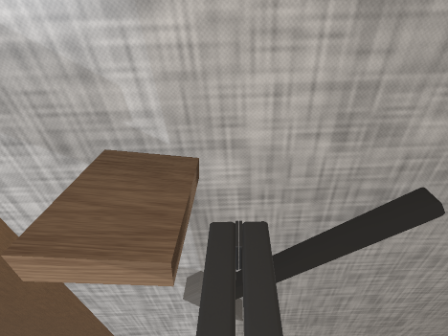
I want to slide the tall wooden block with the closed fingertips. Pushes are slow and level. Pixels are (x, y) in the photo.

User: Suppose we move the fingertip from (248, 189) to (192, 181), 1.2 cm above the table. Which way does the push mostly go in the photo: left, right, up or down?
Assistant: left

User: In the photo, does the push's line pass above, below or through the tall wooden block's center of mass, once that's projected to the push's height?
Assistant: Through it

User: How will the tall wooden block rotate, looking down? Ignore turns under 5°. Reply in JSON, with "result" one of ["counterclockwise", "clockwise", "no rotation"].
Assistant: {"result": "no rotation"}
